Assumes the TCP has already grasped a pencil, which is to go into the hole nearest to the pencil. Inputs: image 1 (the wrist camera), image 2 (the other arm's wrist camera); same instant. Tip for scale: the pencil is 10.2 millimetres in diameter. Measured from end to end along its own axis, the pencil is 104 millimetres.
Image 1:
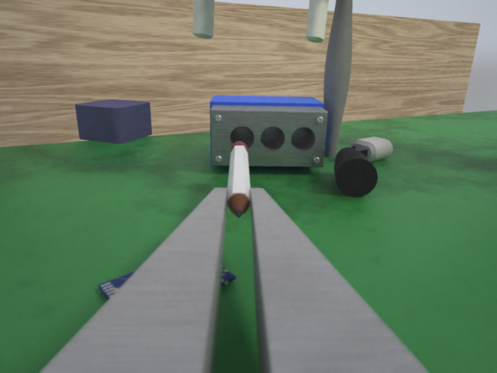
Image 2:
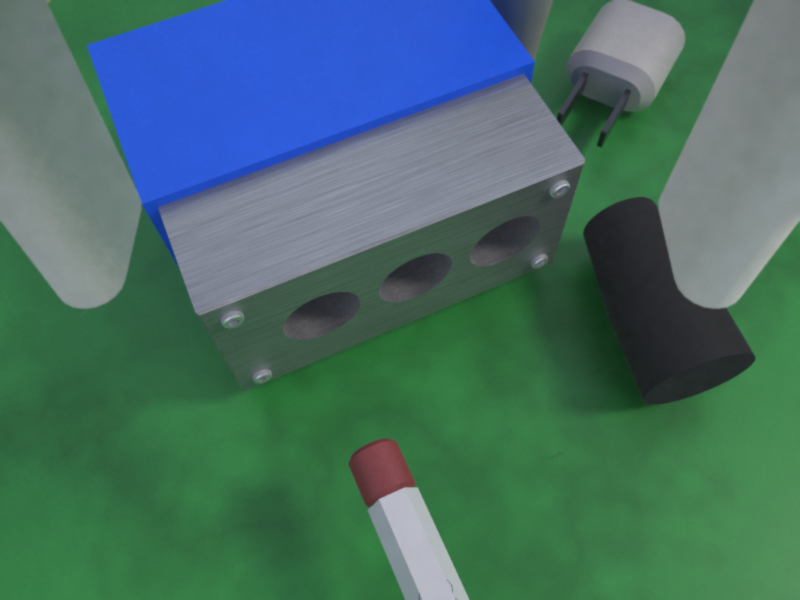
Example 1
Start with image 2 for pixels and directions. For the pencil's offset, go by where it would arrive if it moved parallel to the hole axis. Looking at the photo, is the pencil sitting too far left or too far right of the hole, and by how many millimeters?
Too far left, 1.9 mm
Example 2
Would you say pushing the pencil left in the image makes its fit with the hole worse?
Yes
